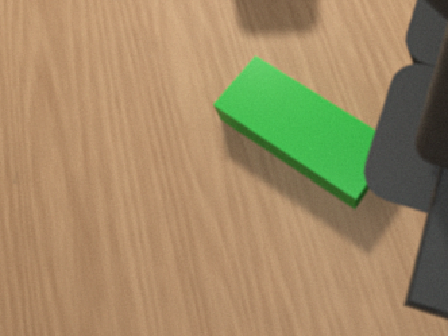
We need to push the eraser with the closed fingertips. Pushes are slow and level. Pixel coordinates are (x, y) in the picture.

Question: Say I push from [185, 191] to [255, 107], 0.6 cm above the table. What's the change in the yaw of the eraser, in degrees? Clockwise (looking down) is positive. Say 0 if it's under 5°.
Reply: 30
